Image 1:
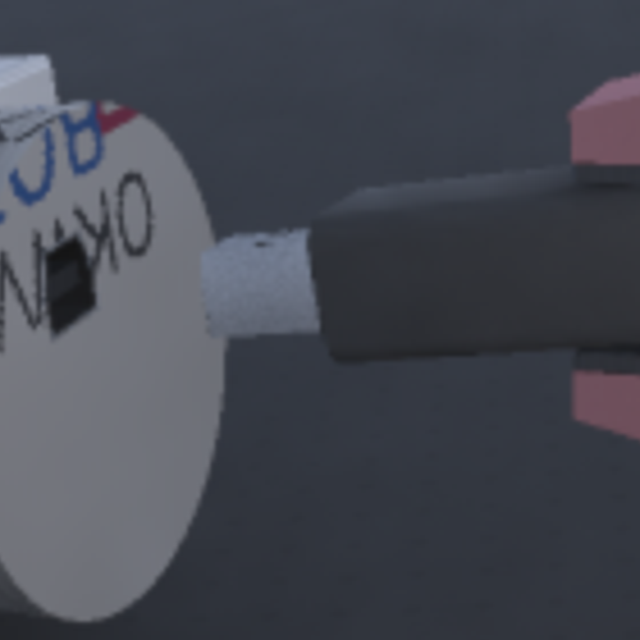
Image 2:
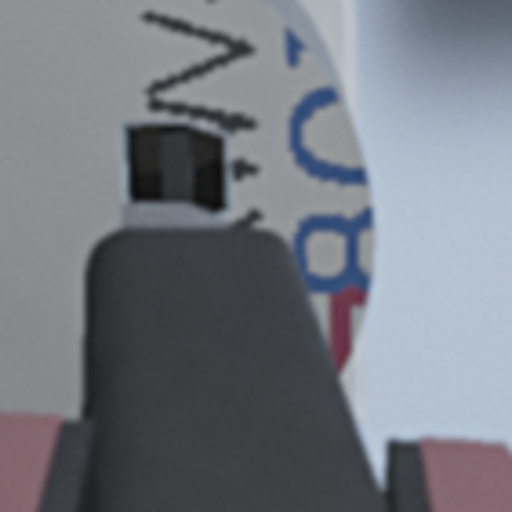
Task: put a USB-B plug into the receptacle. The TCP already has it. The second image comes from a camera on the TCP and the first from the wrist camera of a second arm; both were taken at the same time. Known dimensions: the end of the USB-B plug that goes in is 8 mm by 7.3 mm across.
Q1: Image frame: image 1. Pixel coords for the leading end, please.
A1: (221, 284)
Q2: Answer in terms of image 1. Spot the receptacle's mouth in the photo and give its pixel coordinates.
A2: (68, 282)
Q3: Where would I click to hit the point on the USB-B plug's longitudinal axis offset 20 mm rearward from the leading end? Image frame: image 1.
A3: (433, 266)
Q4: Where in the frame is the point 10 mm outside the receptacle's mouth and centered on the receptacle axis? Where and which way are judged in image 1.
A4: (163, 284)
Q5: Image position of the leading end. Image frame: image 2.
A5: (173, 259)
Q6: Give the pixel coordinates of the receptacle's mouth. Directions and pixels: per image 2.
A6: (176, 174)
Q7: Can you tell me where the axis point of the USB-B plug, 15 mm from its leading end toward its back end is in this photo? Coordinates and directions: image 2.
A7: (192, 364)
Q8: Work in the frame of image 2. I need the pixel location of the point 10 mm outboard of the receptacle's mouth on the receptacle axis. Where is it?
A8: (174, 225)
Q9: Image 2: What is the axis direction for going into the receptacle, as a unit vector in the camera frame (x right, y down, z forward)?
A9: [0.00, -0.15, 0.99]
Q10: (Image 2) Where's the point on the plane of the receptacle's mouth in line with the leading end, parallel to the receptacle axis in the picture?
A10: (177, 175)
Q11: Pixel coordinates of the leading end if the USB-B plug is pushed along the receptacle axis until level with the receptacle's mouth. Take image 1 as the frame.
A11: (68, 282)
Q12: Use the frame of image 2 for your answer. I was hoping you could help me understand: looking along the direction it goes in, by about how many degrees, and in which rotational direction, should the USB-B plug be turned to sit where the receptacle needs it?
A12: 5° counterclockwise
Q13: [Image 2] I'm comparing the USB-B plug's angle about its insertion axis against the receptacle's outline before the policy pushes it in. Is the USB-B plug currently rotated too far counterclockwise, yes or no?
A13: No.
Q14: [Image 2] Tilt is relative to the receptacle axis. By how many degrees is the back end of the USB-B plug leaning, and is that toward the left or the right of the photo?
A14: 5°, toward the right.
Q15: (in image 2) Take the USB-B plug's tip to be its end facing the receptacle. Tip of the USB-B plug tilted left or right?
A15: Left
